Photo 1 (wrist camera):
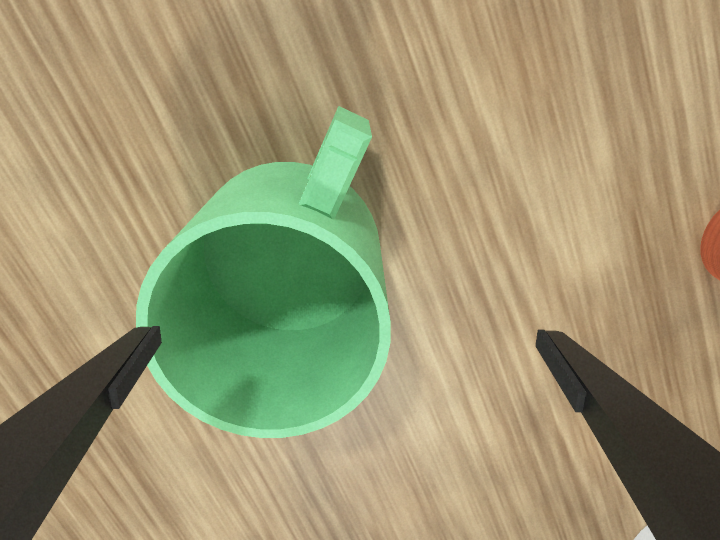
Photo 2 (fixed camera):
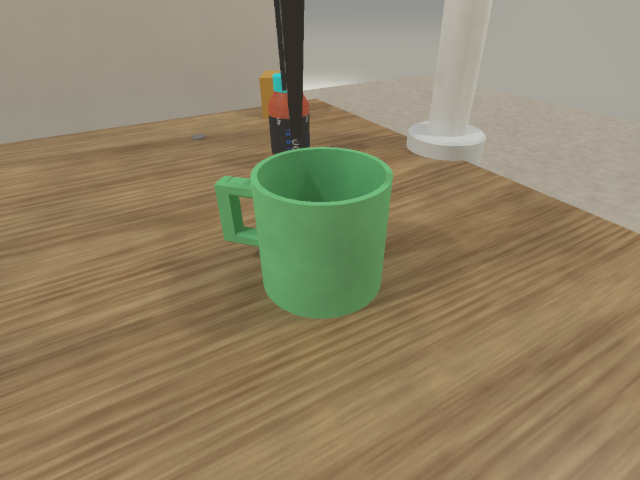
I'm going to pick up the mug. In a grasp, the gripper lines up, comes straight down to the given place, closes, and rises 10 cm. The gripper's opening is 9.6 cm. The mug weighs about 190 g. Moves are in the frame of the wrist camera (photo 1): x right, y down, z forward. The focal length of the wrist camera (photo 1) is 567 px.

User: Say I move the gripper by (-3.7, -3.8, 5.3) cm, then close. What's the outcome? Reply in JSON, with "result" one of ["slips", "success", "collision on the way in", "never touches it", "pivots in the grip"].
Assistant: {"result": "success"}

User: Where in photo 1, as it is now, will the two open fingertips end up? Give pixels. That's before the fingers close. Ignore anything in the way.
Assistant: (108, 209) and (384, 212)

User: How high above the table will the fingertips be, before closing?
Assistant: 3.9 cm

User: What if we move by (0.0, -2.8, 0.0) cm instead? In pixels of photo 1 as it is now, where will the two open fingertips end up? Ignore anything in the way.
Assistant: (159, 225) and (534, 230)

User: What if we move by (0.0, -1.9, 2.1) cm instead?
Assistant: (186, 259) and (514, 263)

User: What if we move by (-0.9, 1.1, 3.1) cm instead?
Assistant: (167, 358) and (477, 360)

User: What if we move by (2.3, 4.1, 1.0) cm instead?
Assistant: (260, 478) and (608, 479)
